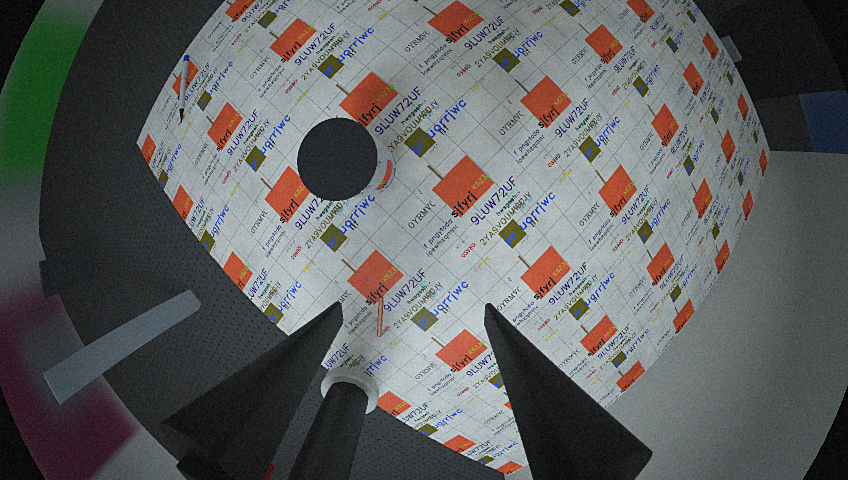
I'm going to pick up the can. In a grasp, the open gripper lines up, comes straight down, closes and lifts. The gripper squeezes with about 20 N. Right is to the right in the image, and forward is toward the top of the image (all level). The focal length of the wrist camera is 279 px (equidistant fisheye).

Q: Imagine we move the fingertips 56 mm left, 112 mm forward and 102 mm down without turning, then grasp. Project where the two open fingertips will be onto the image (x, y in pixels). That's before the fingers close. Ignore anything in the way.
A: (314, 150) and (403, 144)

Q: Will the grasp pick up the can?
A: Yes.
